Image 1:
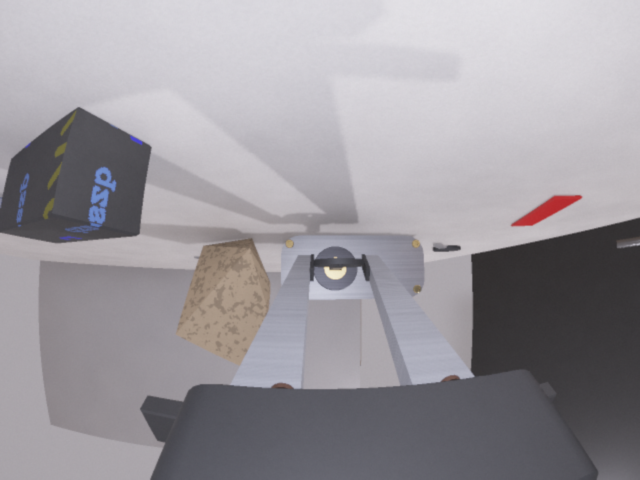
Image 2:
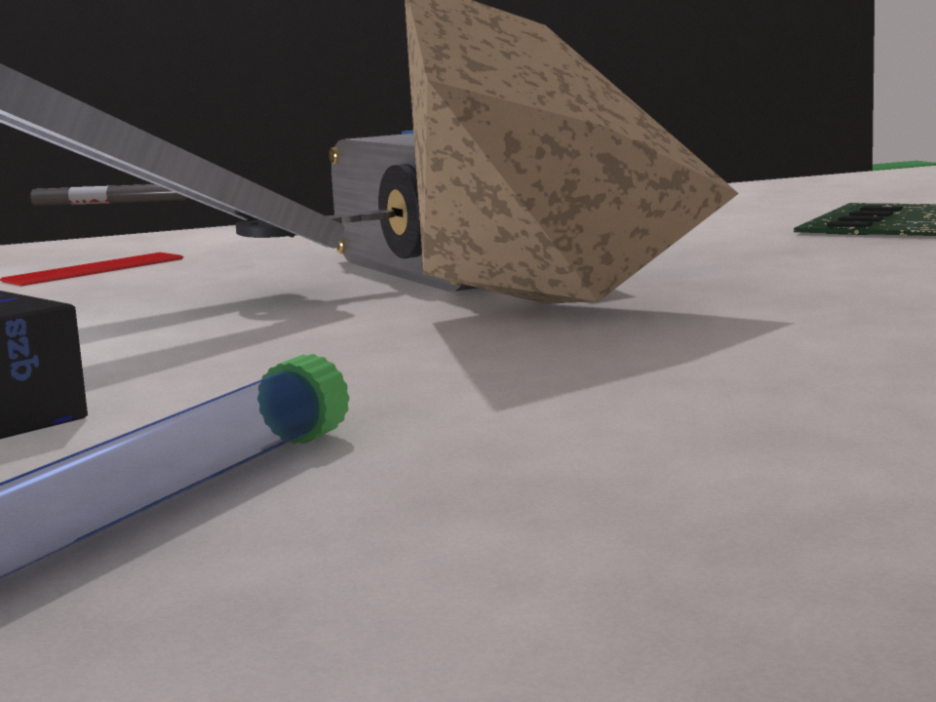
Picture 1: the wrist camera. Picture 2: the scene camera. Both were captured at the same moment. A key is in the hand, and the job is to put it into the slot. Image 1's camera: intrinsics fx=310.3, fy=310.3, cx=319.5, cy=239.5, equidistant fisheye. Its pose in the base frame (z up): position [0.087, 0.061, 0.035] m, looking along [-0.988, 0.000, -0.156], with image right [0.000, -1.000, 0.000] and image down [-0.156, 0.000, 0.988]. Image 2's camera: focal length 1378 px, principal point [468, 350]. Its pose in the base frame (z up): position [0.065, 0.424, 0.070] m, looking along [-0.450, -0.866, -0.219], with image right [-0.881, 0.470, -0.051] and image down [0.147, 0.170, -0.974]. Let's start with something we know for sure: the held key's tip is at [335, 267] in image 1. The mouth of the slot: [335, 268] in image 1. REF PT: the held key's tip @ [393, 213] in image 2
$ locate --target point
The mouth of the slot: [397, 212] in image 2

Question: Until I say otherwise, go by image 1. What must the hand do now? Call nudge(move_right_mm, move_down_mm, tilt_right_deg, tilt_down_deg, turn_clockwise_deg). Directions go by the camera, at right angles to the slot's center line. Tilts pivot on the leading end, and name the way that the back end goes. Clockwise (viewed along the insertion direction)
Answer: nudge(0.0, 0.2, 0, 0, 0)
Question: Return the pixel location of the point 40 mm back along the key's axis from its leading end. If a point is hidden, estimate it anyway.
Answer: [339, 262]
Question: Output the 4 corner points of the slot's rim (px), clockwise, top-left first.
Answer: [328, 266], [341, 266], [341, 270], [328, 270]
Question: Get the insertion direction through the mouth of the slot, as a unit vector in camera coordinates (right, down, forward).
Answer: [0.00, 0.16, 0.99]
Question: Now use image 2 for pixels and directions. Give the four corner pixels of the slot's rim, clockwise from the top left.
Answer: [391, 206], [403, 209], [403, 217], [391, 215]
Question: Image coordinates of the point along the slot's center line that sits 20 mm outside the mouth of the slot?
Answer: [335, 219]
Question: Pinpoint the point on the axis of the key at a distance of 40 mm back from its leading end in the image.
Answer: [266, 227]
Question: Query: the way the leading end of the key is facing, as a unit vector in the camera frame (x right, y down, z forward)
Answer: [0.88, -0.15, 0.45]
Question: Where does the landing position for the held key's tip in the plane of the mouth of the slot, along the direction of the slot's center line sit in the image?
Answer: [397, 212]
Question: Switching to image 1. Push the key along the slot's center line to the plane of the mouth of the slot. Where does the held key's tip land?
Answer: [335, 268]
